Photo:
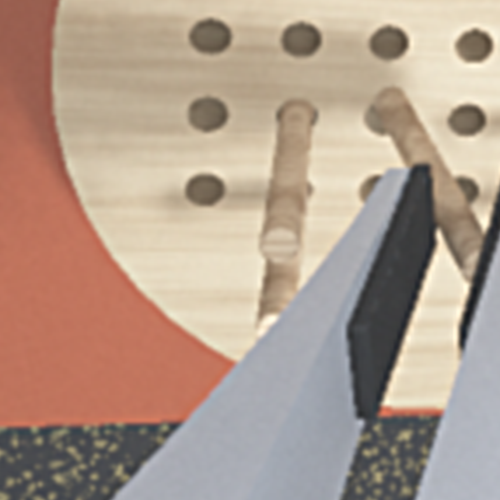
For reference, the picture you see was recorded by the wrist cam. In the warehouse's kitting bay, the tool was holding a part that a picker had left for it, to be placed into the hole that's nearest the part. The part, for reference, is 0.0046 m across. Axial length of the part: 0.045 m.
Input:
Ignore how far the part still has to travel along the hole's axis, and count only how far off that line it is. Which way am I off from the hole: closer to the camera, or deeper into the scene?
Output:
Closer to the camera.
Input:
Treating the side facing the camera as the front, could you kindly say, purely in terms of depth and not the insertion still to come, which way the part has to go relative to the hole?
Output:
Toward the back
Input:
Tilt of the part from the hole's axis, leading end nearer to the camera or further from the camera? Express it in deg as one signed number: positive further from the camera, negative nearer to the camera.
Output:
1
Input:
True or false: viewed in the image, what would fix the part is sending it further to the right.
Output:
False
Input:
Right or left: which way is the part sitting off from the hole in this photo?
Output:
right
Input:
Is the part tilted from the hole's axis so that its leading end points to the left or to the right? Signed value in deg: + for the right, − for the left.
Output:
-13
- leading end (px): (389, 100)
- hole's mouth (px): (383, 118)
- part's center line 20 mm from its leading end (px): (425, 166)
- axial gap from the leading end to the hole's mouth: 0.6 mm
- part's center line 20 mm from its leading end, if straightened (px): (389, 173)
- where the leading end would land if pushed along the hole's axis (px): (389, 98)
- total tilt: 13 deg
